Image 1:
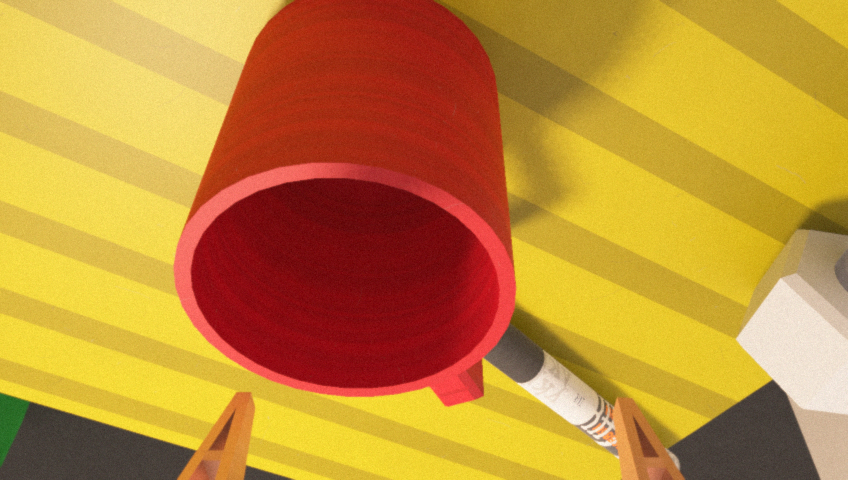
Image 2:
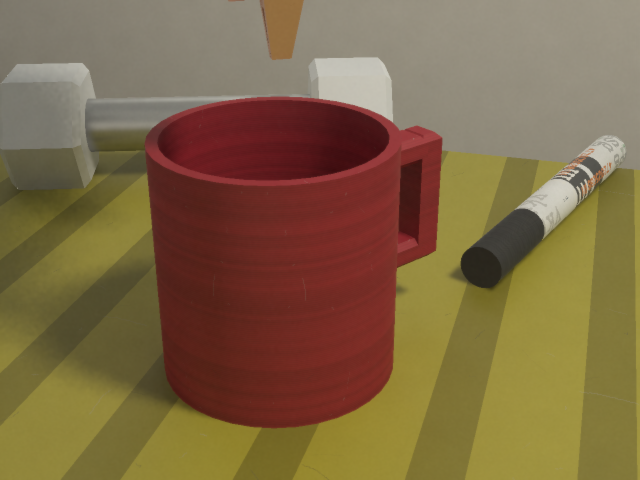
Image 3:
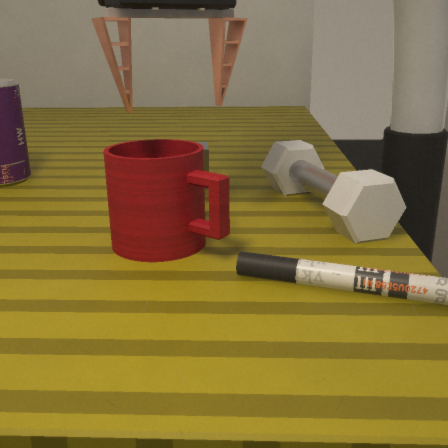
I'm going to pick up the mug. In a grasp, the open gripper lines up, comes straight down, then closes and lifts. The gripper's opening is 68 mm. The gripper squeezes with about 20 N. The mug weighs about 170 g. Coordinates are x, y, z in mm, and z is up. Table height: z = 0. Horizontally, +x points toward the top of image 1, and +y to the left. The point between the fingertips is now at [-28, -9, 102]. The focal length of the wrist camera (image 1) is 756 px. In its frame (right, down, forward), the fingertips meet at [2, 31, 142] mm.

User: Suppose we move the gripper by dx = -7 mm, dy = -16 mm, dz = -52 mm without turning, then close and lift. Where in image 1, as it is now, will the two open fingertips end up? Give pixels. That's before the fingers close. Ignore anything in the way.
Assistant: [360, 241] and [639, 244]

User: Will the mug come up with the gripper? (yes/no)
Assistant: yes

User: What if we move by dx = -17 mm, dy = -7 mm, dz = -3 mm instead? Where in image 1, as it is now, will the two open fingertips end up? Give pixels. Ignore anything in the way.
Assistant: [304, 434] and [633, 439]

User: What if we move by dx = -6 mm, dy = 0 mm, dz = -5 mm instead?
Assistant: [262, 396] and [605, 401]

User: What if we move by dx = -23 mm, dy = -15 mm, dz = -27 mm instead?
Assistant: [355, 362] and [644, 366]
